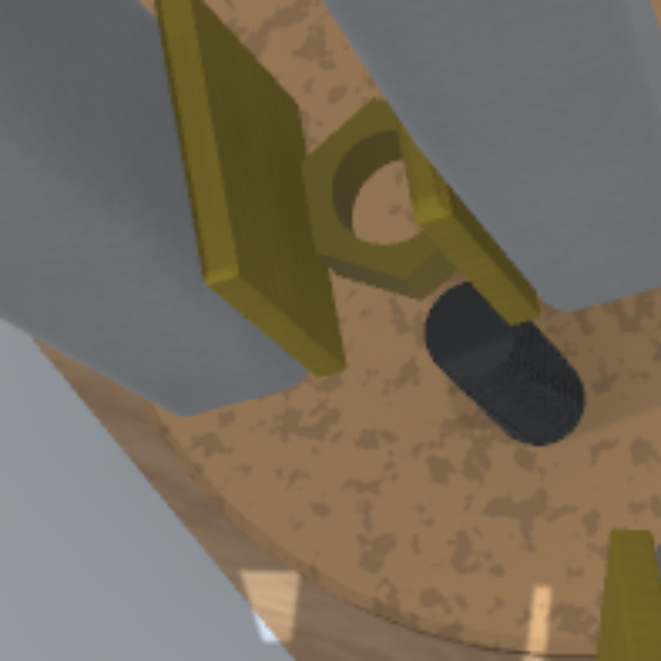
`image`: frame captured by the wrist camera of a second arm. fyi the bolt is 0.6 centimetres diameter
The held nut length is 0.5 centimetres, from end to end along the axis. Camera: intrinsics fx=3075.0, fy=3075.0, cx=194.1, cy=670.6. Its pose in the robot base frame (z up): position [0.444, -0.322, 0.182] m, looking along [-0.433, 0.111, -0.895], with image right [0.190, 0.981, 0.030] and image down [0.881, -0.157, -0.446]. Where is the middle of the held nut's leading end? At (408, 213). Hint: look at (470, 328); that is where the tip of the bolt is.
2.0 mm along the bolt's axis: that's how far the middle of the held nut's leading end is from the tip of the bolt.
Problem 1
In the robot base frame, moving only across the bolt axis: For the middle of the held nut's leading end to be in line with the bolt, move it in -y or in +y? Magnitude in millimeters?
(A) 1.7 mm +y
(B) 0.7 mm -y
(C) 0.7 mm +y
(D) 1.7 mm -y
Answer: A
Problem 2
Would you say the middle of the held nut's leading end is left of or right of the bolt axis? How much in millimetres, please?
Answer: Left, 3.2 mm
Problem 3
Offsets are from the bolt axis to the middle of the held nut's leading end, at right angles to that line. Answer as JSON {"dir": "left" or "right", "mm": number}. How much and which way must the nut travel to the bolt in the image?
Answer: {"dir": "right", "mm": 3.2}
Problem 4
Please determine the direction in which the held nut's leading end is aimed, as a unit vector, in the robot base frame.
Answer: [-0.22, 0.36, -0.91]
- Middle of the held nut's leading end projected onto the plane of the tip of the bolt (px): (417, 223)
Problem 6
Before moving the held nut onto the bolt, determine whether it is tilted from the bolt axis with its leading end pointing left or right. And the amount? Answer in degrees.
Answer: Left, 3°
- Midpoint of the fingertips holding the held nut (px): (402, 213)
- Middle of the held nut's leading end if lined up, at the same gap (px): (461, 319)
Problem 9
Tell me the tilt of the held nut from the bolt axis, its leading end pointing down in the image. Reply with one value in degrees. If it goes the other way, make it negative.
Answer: -1
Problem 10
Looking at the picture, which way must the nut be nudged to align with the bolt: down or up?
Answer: Down
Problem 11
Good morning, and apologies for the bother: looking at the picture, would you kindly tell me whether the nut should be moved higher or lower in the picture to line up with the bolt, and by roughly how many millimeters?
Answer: Lower, by 6.7 mm
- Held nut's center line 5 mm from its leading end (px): (389, 187)
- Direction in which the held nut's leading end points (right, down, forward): [0.28, 0.16, 0.95]
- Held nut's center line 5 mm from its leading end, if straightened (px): (384, 187)
